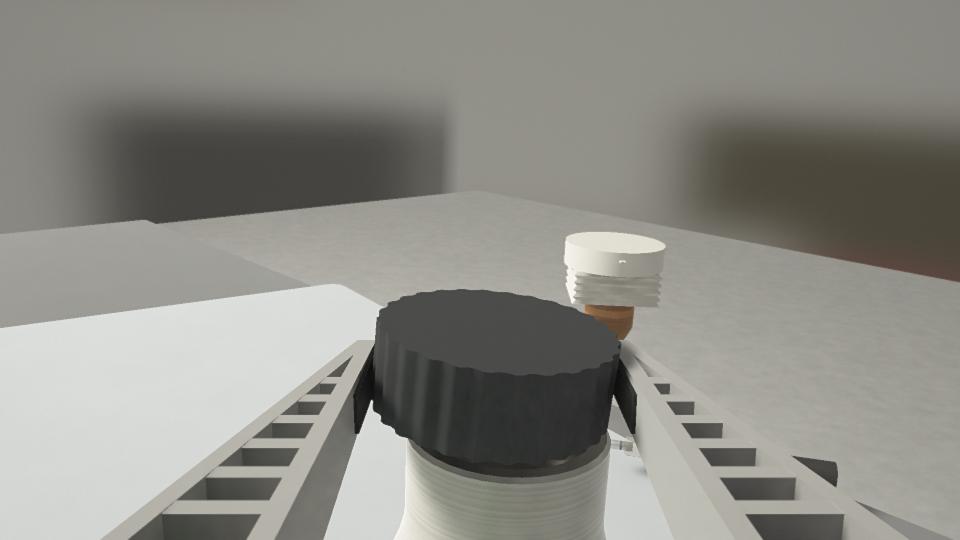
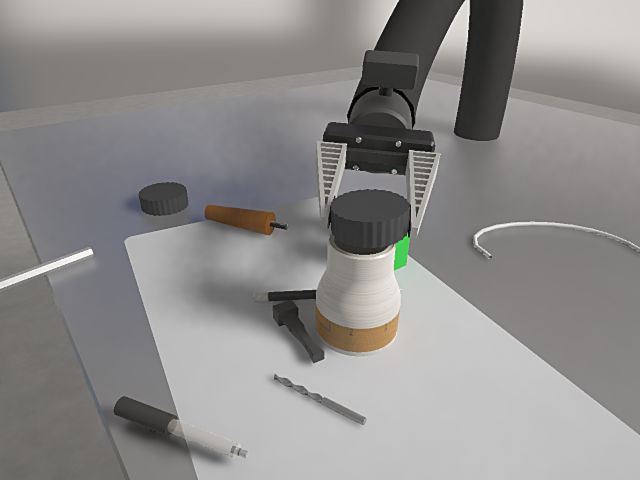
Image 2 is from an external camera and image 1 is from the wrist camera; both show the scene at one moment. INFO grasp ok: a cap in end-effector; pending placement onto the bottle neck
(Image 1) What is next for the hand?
Tilt the cap's back end 4° left, pivoting on its bottom. Move the cap 4.4 mm right and 3.7 mm away from the camera. Then guide it straight on.
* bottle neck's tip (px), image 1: (508, 427)
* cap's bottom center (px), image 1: (489, 403)
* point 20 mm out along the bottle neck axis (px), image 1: (513, 343)
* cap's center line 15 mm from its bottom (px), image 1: (497, 339)
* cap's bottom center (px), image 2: (369, 228)
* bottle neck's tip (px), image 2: (361, 240)
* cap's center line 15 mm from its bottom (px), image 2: (369, 208)
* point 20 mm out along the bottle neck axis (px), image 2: (363, 213)
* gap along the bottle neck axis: 7.2 mm
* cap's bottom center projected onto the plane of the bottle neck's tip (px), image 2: (368, 238)
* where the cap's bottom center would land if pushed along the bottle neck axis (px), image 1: (488, 433)
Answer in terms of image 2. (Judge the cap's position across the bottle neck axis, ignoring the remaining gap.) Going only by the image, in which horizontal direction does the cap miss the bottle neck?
Rightward
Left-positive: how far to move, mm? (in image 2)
4.7 mm
